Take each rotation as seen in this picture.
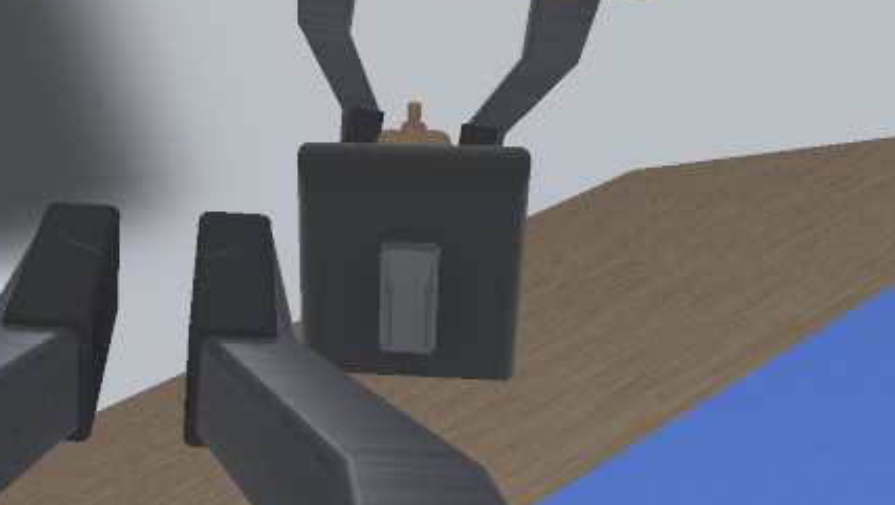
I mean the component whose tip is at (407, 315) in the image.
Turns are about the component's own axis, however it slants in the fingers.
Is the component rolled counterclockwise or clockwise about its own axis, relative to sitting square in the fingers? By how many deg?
7.2° counterclockwise
